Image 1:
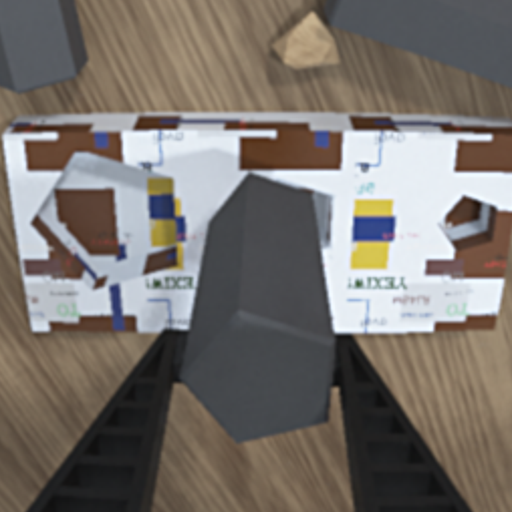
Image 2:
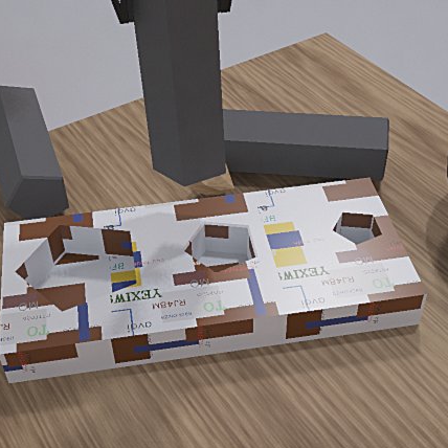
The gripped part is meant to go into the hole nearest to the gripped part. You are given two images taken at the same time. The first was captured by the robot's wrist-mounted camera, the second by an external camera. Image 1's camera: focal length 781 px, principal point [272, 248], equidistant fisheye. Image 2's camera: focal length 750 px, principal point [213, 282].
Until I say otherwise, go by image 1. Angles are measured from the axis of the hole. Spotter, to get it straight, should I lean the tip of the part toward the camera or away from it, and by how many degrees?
Toward the camera, 5°
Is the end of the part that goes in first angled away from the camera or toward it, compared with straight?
away
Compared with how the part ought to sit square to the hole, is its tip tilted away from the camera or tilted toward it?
Away from the camera
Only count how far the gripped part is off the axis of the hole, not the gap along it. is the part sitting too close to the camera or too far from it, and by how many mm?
too close to the camera, 19.5 mm
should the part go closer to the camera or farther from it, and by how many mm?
farther from the camera, 19.5 mm
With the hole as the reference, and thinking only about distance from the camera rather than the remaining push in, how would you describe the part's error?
Closer to the camera than the target
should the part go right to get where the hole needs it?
yes
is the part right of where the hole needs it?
no
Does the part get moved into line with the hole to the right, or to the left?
right
